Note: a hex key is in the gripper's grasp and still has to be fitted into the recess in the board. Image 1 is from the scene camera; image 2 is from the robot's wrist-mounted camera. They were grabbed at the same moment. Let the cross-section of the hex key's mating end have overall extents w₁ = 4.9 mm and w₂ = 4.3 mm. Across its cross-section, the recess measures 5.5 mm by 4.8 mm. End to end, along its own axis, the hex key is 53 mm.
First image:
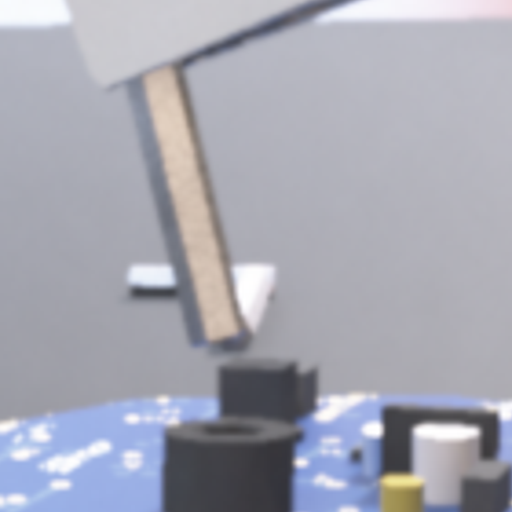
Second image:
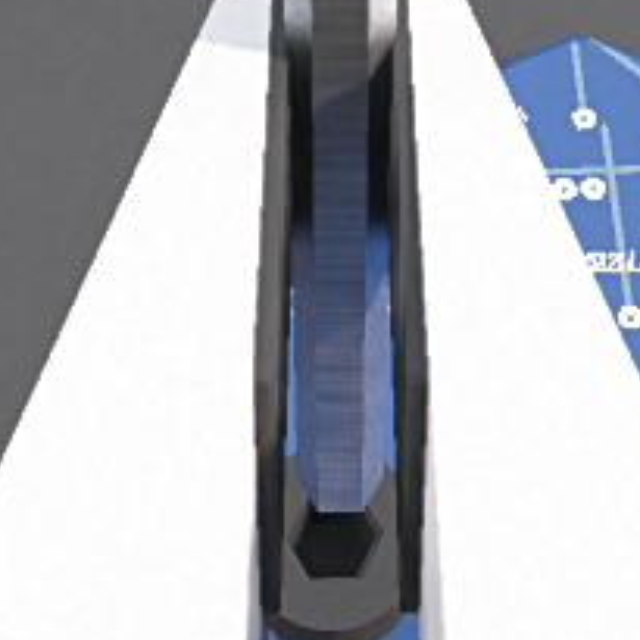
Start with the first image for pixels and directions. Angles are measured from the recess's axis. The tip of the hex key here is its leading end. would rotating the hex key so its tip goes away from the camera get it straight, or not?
yes

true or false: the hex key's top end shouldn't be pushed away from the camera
true

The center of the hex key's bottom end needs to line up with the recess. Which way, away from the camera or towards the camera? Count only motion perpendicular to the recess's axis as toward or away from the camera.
towards

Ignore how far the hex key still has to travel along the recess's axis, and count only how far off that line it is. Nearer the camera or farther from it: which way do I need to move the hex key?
Nearer the camera.

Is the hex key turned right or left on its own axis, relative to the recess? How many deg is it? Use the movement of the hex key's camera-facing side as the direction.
2° left
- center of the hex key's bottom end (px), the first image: (219, 340)
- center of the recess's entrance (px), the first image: (229, 429)
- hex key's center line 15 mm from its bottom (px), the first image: (175, 160)
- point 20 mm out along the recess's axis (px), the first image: (232, 183)
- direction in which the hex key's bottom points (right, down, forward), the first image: [0.25, 0.96, 0.13]
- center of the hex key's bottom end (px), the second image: (340, 481)
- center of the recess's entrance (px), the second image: (331, 535)
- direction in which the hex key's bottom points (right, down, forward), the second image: [0.00, 0.76, 0.64]
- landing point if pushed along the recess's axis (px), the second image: (340, 516)
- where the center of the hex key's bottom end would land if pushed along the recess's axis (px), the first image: (218, 427)
